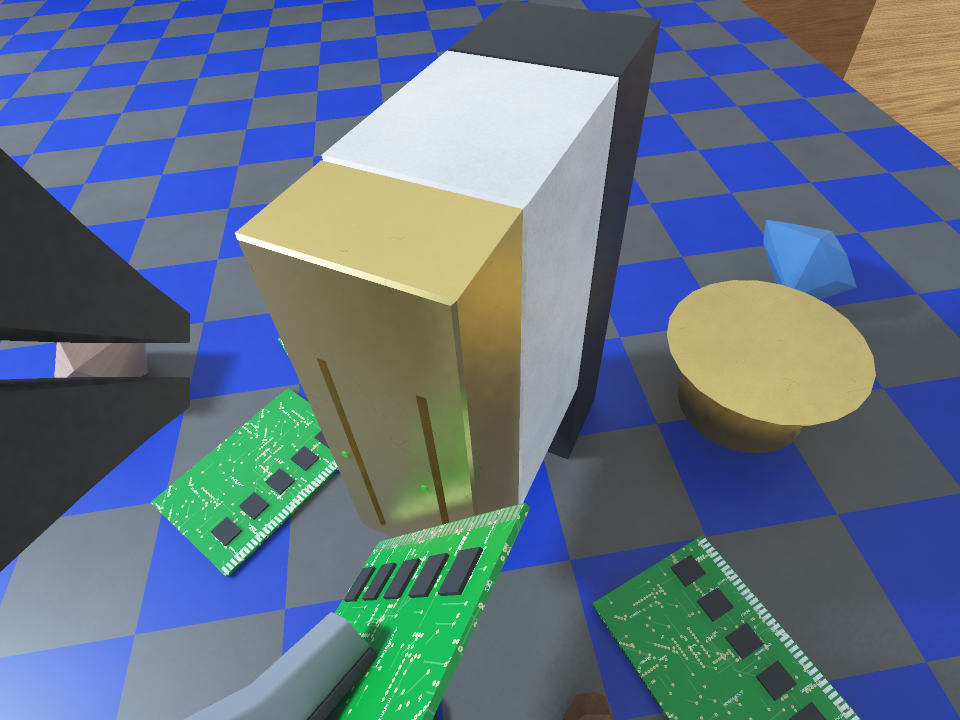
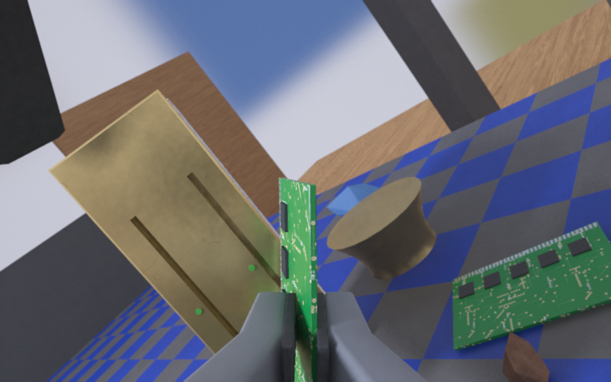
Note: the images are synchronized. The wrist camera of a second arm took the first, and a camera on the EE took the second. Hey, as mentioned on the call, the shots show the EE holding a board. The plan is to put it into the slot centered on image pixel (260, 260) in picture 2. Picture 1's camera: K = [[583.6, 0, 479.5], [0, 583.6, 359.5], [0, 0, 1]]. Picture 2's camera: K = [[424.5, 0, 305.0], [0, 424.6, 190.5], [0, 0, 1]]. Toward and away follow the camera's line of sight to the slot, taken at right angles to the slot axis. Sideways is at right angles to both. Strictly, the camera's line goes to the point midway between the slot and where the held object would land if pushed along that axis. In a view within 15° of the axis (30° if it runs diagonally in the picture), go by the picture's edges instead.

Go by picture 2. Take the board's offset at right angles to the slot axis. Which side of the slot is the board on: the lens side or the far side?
the far side
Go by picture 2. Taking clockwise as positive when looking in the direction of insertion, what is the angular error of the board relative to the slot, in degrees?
37°
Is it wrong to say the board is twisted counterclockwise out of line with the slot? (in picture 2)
Yes
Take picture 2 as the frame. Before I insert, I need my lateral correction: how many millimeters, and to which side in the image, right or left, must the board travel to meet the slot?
3.2 mm, left
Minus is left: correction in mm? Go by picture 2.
-3.2 mm
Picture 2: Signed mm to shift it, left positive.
3.2 mm
